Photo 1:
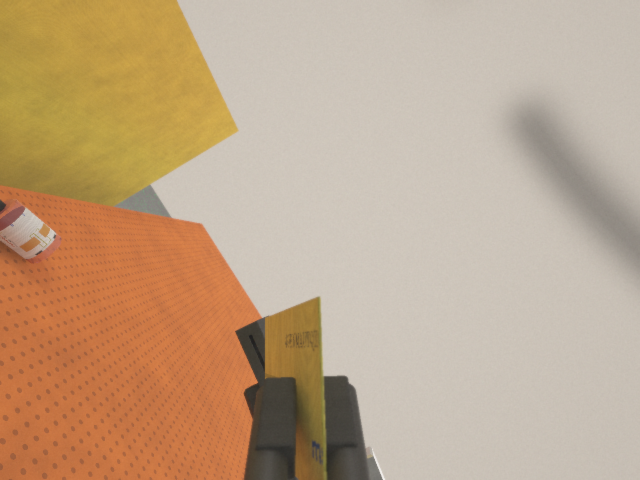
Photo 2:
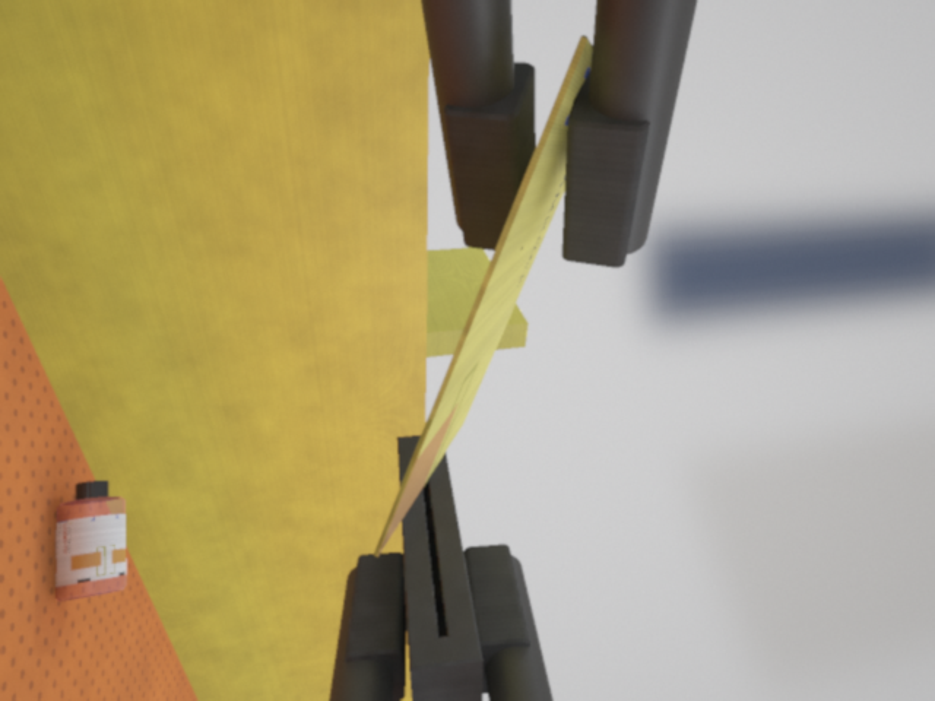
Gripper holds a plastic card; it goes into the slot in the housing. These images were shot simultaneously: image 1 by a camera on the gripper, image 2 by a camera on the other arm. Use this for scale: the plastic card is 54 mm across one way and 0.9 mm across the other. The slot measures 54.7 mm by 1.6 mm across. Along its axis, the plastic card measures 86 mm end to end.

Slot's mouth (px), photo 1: [273, 387]
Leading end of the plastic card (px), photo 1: [265, 376]
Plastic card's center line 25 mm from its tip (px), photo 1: [276, 380]
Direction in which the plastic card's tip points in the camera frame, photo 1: [-0.30, 0.25, 0.92]
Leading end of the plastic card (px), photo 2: [426, 477]
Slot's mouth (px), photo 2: [430, 522]
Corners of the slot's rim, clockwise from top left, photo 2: [418, 447], [424, 447], [447, 631], [437, 633]
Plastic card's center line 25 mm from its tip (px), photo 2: [466, 382]
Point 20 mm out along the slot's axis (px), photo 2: [426, 444]
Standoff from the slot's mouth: 6 mm
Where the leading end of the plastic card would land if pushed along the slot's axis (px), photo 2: [428, 499]
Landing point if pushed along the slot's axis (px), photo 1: [267, 373]
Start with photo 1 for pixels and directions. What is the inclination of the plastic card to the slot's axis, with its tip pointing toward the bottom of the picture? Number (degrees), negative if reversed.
7.8
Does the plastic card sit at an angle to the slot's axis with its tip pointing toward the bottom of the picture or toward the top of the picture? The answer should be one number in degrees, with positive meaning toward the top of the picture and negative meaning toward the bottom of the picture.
-7.8
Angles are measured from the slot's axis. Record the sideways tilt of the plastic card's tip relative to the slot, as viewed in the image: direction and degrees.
Left, 19.3°
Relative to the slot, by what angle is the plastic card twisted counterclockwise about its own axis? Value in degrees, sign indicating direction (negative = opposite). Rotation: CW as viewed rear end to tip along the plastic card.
-25.1
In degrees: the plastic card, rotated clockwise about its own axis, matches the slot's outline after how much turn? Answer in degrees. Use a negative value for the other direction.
-25.1
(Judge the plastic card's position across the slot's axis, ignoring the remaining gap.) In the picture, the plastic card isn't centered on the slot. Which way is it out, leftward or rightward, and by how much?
Leftward, 3 mm
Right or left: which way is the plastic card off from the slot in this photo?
It's off to the left.
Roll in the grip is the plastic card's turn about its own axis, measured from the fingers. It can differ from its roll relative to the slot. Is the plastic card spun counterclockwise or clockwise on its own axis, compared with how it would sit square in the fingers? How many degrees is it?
0.6° counterclockwise
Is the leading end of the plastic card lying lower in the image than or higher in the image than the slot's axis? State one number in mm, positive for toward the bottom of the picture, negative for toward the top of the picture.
-7
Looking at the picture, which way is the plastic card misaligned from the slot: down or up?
Up
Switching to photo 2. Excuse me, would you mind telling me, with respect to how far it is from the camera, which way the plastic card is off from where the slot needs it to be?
Too far from the camera
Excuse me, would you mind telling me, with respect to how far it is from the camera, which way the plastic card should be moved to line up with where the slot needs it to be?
Nearer the camera
